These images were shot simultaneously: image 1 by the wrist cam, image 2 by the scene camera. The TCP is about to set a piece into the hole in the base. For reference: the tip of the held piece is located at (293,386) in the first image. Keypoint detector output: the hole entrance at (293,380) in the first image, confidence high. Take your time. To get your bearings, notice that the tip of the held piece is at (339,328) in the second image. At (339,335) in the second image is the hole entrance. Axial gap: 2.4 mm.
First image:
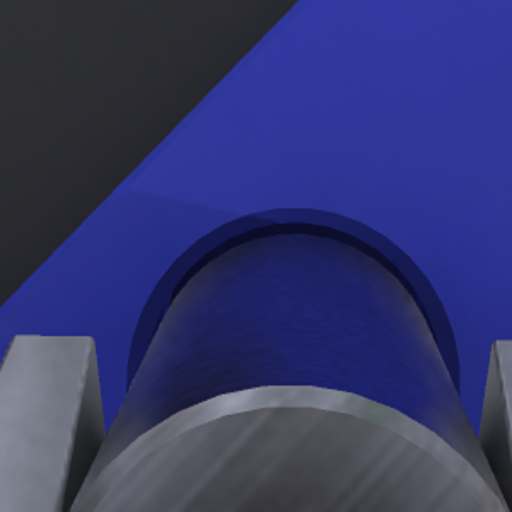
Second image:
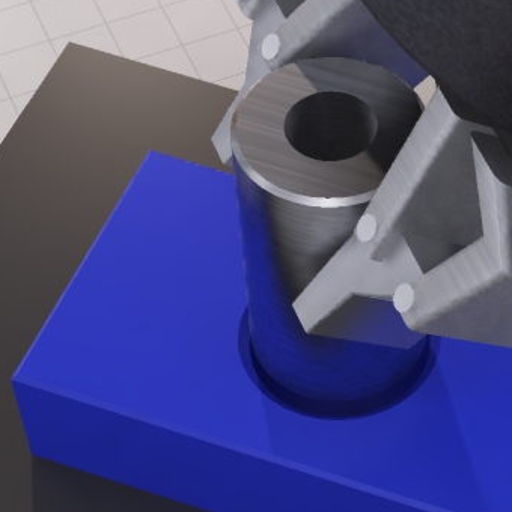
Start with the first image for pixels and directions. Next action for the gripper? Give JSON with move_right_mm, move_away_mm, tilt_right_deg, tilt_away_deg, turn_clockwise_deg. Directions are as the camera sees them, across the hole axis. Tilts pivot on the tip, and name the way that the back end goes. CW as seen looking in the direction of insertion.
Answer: {"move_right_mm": 0.0, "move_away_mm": 0.1, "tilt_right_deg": 0, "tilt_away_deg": 0, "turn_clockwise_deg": 0}
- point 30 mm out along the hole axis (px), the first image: (292,485)
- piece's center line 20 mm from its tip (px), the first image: (292,452)
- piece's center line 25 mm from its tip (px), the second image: (335,246)
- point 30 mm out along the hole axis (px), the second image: (335,236)
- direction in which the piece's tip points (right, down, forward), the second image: [-0.07, 0.59, 0.80]
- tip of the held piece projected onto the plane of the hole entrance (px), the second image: (339,335)
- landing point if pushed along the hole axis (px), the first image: (293,380)
